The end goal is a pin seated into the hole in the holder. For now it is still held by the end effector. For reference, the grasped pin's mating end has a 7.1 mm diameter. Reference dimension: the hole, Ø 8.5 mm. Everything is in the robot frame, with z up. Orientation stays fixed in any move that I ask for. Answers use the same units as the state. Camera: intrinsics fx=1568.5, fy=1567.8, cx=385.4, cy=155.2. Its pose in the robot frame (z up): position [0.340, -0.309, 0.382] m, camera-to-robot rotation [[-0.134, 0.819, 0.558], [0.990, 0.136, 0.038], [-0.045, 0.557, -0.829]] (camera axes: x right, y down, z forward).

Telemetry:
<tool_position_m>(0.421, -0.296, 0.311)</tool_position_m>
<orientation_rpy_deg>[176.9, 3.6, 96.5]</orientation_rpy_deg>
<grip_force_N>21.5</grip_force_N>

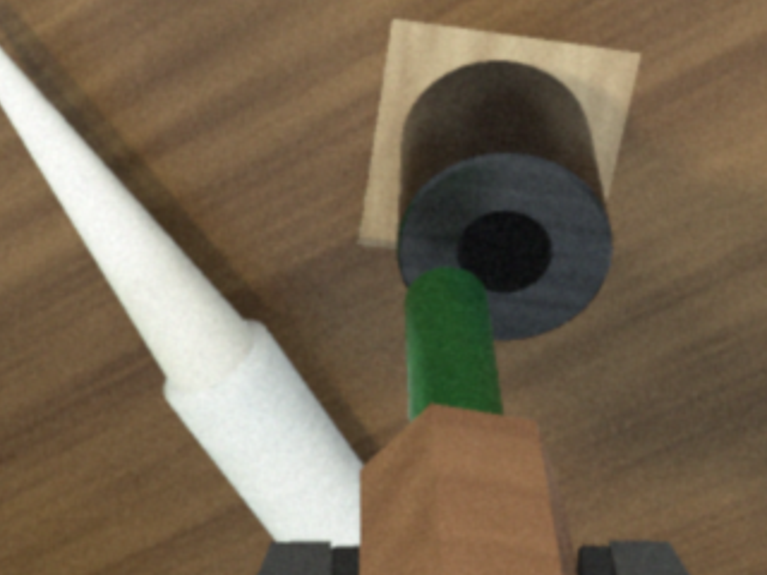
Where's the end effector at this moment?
(0.421, -0.296, 0.311)
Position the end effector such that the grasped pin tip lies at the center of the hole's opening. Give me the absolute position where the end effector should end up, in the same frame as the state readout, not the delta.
(0.420, -0.291, 0.303)
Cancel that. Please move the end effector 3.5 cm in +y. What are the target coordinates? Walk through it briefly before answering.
Now at (0.421, -0.296, 0.311)
Move by (0.000, 0.035, 0.000)
x: 0.421 + 0.000 = 0.421
y: -0.296 + 0.035 = -0.261
z: 0.311 + 0.000 = 0.311
Answer: (0.421, -0.261, 0.311)
